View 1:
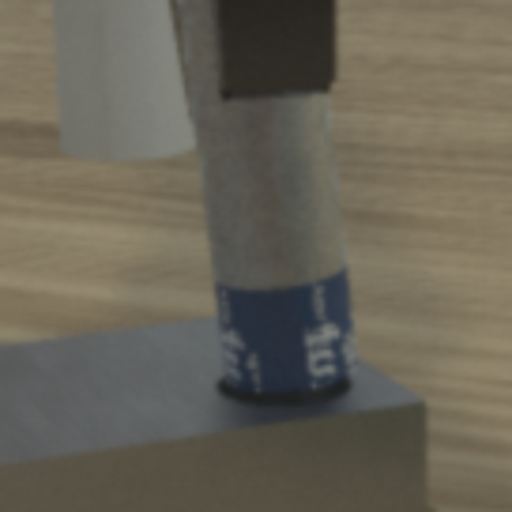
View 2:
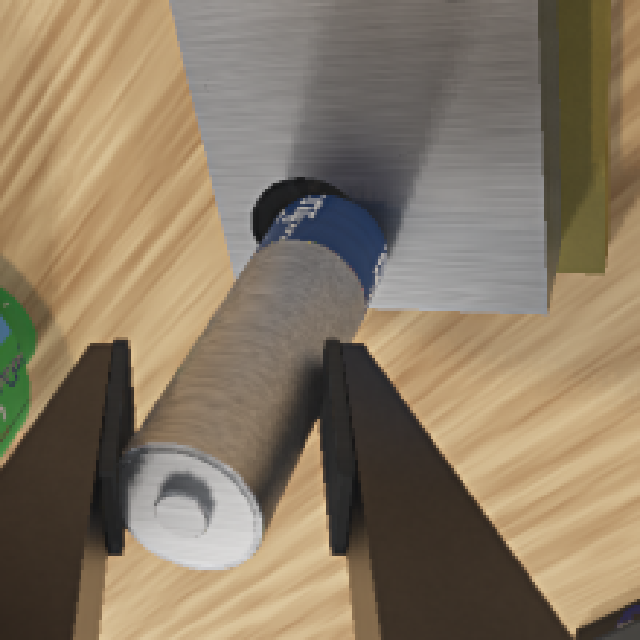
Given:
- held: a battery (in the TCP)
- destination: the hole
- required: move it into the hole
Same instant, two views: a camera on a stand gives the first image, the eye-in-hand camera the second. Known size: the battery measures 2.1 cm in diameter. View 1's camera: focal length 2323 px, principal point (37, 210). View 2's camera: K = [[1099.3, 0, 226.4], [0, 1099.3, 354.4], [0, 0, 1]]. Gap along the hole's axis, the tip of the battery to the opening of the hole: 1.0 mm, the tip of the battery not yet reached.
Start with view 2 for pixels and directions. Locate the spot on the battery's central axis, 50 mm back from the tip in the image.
(235, 417)
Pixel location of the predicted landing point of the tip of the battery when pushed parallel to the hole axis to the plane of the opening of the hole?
(330, 245)
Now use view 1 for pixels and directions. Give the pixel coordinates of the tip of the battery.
(291, 370)
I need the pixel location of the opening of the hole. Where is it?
(283, 385)
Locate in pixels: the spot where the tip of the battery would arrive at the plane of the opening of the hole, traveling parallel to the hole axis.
(291, 376)
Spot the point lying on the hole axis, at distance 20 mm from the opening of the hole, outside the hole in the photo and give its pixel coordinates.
(280, 261)
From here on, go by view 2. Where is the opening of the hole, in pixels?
(309, 231)
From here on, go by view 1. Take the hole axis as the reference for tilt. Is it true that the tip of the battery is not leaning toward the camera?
Yes
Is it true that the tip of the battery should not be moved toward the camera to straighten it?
No
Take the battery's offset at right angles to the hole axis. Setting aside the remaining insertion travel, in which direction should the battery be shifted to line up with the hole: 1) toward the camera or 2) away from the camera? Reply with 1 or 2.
1
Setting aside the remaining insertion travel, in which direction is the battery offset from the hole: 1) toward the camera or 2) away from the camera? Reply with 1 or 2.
2
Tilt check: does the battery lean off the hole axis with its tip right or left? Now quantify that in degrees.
right, 5 deg
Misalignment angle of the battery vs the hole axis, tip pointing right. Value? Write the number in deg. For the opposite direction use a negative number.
5
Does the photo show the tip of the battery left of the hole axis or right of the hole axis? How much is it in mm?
right, 1.3 mm
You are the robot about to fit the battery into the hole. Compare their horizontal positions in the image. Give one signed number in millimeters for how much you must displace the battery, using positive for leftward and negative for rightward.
+1.3 mm
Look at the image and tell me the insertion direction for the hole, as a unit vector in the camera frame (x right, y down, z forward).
[0.05, 0.97, 0.24]
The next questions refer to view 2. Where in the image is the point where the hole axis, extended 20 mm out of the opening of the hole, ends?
(275, 298)
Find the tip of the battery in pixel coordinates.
(328, 248)
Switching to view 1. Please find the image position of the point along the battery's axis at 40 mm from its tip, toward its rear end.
(262, 125)
